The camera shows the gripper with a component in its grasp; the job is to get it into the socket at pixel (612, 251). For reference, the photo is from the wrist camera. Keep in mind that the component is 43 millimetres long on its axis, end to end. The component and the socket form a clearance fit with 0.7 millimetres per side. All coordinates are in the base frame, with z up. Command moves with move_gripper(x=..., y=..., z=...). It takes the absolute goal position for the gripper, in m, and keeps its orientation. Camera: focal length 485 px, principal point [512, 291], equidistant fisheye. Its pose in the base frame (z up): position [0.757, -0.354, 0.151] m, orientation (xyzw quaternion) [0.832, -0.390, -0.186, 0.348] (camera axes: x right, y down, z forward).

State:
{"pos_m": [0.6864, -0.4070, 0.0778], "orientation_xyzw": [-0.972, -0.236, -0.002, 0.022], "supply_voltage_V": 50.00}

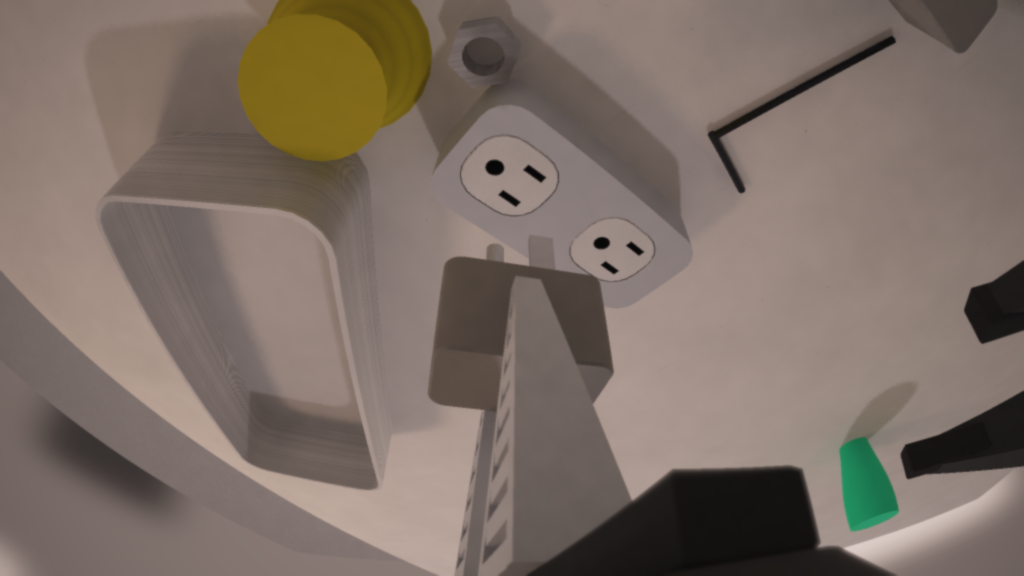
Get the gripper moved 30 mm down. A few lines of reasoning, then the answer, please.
Now at [0.6864, -0.4070, 0.0778]
Move by [0.0000, 0.0000, -0.0300]
x: 0.6864 + 0.0000 = 0.6864
y: -0.4070 + 0.0000 = -0.4070
z: 0.0778 - 0.0300 = 0.0478
Final answer: move_gripper(x=0.6864, y=-0.4070, z=0.0478)
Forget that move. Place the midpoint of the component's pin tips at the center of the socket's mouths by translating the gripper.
move_gripper(x=0.6871, y=-0.4498, z=0.0464)
